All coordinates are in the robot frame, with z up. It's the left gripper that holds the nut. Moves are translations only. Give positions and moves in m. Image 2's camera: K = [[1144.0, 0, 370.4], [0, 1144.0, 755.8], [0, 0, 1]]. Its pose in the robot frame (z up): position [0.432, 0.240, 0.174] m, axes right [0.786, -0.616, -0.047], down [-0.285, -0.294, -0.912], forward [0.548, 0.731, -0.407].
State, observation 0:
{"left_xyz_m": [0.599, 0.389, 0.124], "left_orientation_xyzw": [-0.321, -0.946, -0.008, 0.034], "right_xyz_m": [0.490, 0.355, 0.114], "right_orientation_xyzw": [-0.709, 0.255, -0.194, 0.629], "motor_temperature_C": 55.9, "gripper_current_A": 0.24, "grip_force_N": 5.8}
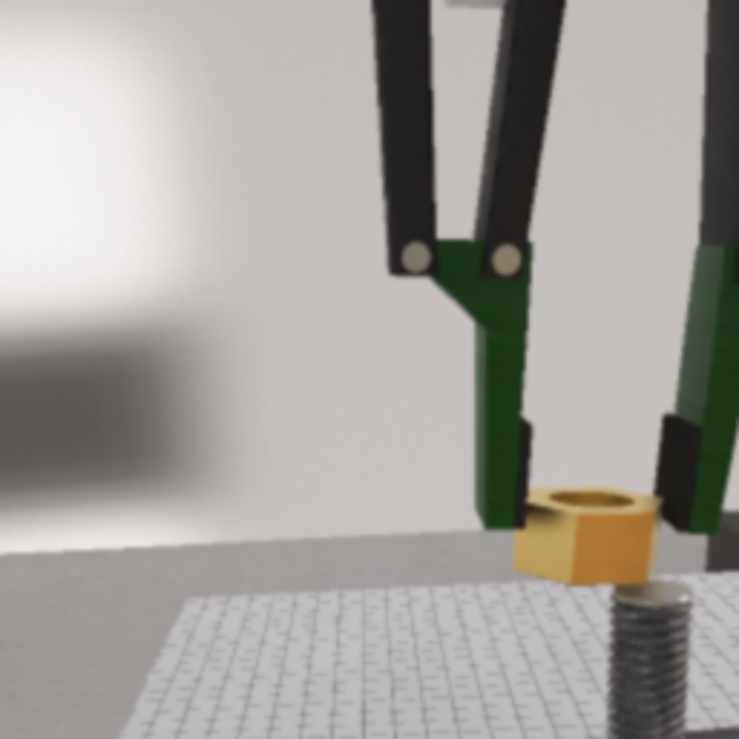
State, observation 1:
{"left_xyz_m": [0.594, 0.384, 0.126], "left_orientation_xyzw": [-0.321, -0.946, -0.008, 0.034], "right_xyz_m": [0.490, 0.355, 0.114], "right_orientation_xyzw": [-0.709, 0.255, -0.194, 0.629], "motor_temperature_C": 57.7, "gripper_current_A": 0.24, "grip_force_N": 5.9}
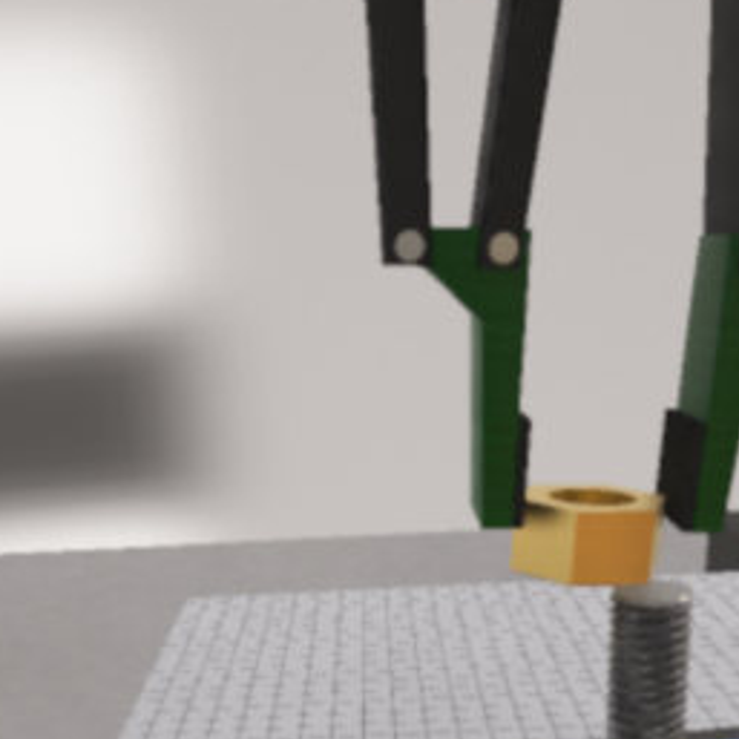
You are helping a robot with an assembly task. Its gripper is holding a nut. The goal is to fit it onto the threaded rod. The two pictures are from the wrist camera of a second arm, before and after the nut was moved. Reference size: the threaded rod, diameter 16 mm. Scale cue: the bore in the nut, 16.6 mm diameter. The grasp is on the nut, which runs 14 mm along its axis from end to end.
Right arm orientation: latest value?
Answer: [-0.709, 0.255, -0.194, 0.629]
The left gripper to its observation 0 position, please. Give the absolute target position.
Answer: [0.599, 0.389, 0.124]
